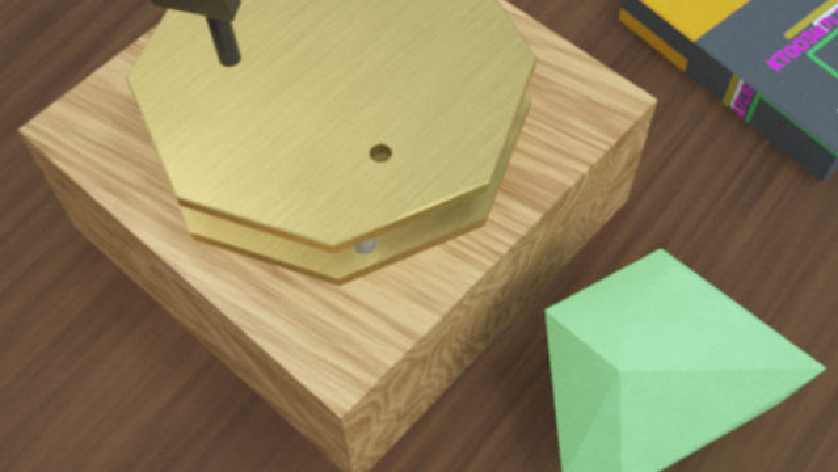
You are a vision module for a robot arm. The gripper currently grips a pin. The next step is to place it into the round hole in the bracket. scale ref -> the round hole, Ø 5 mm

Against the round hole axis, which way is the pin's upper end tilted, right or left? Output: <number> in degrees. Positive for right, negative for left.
-1.0
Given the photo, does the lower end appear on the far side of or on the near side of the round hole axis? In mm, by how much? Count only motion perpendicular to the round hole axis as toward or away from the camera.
15 mm to the far side
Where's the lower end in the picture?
[230, 57]
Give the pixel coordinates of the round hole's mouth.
[380, 153]
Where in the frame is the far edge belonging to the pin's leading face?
[228, 48]
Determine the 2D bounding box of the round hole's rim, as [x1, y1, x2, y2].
[369, 143, 392, 162]
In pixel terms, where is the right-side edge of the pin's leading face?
[241, 55]
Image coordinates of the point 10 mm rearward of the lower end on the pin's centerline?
[220, 25]
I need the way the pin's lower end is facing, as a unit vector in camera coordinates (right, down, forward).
[0.03, 0.45, 0.89]
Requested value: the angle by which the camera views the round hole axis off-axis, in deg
34.8
